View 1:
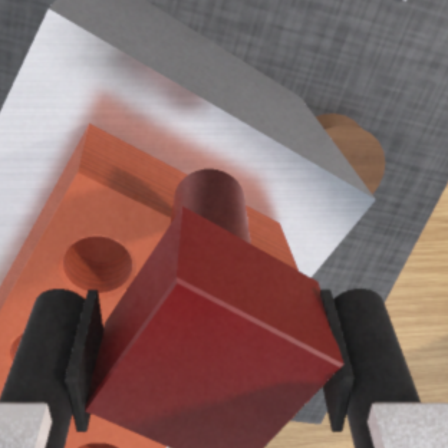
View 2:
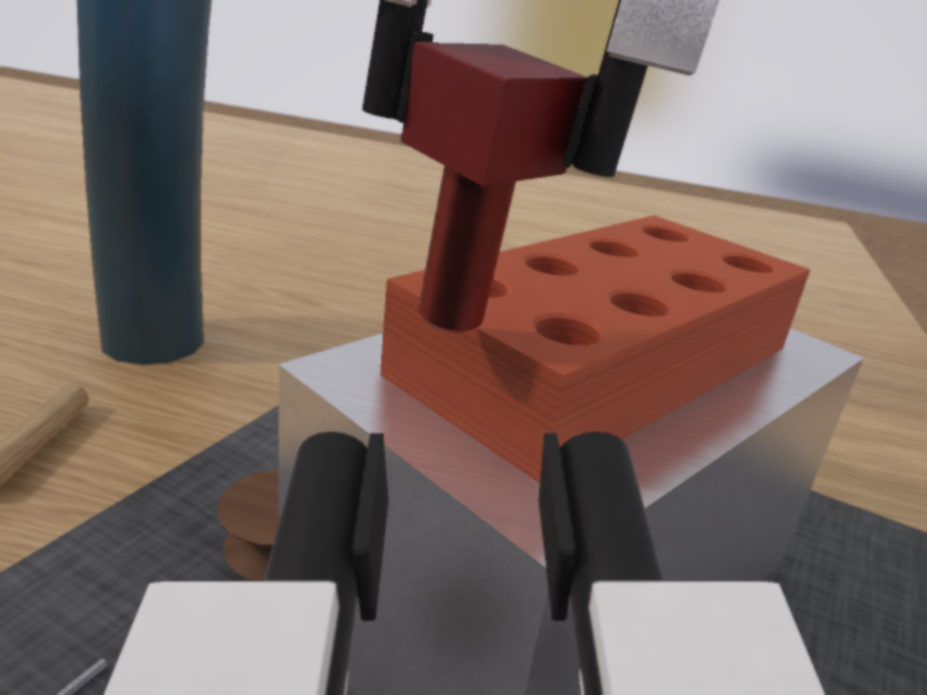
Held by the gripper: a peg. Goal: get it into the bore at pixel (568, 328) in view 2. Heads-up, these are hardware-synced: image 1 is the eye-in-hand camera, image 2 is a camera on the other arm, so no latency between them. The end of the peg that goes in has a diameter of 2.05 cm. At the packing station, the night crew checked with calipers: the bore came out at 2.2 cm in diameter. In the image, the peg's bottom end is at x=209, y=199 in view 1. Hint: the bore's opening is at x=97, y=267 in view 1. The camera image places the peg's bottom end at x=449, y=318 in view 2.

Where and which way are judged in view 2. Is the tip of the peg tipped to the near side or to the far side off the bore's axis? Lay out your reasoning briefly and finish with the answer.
If it were straight, the peg would be seen about 65° from end-on
It's seen about 61° from end-on
Its tail end leans 65 - 61 = 4° to the near side, so its tip points to the far side
So: far side

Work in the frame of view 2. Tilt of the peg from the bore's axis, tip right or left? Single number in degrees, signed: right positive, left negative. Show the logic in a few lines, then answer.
Tip at x=449, y=318
50 mm back along its center line: x=482, y=162
If it were straight, that would be at x=468, y=156
The difference has a component of 15.7 px right
At about 3.62 px/mm, that's 15.7 / 3.62 = 4.3 mm
Its tail end leans asin(4.3 / 50) = 5° that way, so its tip points left
So: -5

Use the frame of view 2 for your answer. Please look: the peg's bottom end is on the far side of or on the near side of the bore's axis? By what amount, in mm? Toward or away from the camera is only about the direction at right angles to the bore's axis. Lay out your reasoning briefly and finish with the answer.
View 2: tip at x=449, y=318, bore at x=568, y=328
View 1: tip at x=209, y=199, bore at x=97, y=267
Let g be the gap along the axis, d the offset away from view 2's camera, and s the offset to the right in view 2
s ≈ -38.1 mm
In view 2 it looks -3.8 mm out along the axis: 0.91 g + 0.41 d + 0.03 s = -3.8
In view 1 it looks -23.1 mm out along the axis: 0.57 g + 0.78 d + 0.26 s = -23.1
Solving: g = 7.0 mm, d = -22.0 mm
So: 22.0 mm to the near side
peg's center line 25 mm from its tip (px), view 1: x=209, y=241
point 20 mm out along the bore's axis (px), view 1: x=92, y=307
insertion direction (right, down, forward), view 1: [-0.09, -0.51, 0.86]
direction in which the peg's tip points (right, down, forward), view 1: [0.00, -0.46, 0.89]
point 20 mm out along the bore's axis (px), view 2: x=579, y=273
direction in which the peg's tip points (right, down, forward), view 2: [-0.19, 0.83, 0.52]
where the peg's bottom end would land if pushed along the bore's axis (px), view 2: x=447, y=340
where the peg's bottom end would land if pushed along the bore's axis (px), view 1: x=206, y=187

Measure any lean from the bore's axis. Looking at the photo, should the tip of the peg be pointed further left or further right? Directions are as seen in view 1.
It should be pointed further left.
